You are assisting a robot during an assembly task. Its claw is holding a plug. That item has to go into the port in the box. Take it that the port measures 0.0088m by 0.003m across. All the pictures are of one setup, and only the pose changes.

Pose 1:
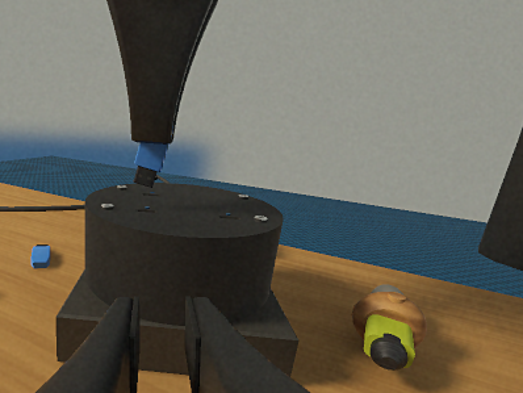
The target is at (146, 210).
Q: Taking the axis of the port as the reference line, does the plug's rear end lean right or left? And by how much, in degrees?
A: 13° right
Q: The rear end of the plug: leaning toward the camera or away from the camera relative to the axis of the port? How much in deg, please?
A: 11° away
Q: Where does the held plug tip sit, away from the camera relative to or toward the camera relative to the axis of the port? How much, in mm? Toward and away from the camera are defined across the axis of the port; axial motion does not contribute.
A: 4.1 mm away

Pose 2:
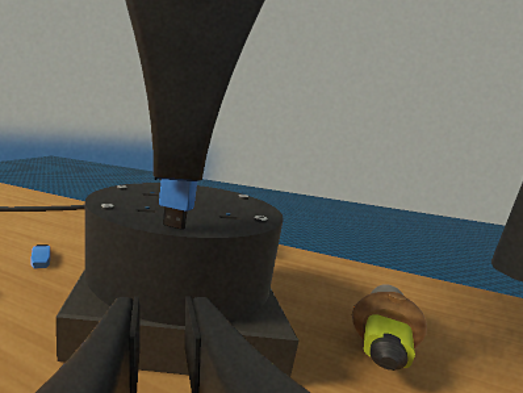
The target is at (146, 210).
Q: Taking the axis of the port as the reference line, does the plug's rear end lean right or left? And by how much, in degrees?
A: 2° right
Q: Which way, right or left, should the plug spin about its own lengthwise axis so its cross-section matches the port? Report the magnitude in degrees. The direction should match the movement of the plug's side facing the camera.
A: 25° right
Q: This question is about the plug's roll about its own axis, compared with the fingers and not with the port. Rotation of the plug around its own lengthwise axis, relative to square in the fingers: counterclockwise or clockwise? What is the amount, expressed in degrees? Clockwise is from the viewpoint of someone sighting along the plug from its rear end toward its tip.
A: 25° clockwise
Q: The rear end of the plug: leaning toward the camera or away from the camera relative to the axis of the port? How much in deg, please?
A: 3° away
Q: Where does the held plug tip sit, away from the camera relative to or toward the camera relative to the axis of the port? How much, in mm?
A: 20.5 mm toward

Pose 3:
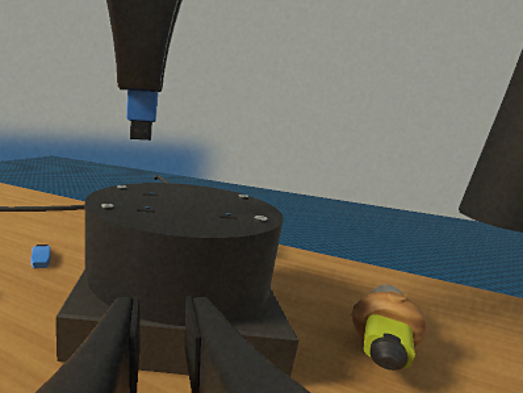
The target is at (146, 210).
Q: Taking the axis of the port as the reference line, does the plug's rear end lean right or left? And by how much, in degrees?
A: 0°
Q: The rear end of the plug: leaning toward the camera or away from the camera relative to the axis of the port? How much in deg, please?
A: 6° away
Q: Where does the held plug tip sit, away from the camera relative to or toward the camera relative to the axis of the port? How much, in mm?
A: 2.0 mm away

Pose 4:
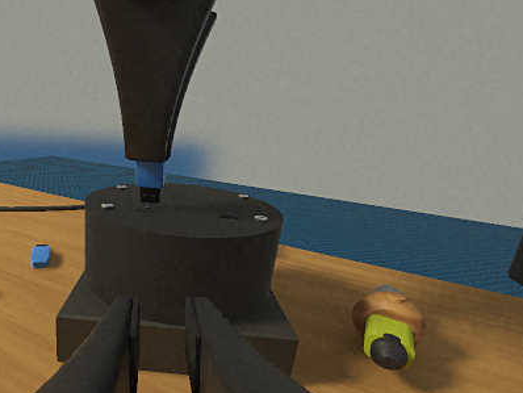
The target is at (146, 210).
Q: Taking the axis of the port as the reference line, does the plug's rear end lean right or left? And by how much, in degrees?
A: 2° left
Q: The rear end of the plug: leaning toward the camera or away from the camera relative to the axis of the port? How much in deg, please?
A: 4° toward
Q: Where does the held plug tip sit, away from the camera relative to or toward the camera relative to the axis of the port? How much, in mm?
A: 4.3 mm away

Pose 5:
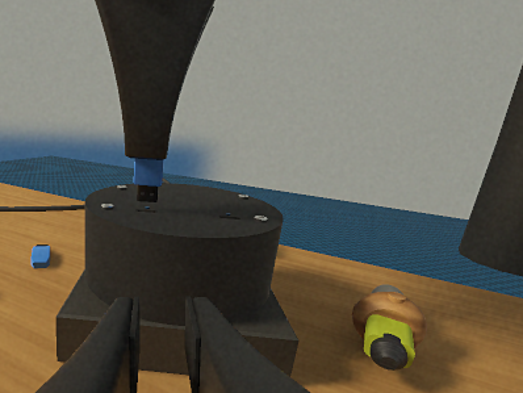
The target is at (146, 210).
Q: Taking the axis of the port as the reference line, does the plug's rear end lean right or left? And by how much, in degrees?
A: 0°
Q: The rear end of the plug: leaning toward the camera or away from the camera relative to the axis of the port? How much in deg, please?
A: 0°
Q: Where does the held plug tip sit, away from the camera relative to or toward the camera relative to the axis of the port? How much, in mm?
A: 0.0 mm

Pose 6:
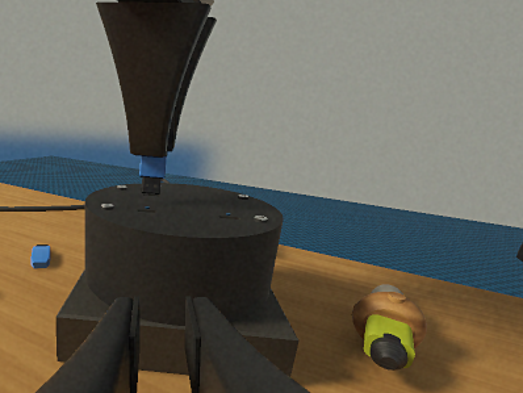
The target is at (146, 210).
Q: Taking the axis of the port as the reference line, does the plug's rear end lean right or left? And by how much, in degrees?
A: 2° right
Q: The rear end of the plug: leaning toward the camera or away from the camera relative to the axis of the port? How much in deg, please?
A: 20° away
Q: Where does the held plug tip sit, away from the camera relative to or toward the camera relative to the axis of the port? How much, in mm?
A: 11.8 mm away
